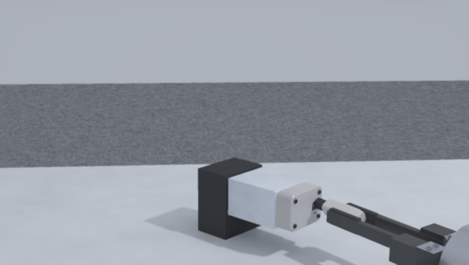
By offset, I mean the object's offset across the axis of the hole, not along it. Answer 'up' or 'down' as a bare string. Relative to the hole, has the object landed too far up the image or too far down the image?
up
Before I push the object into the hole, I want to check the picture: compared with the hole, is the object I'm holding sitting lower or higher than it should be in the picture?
higher
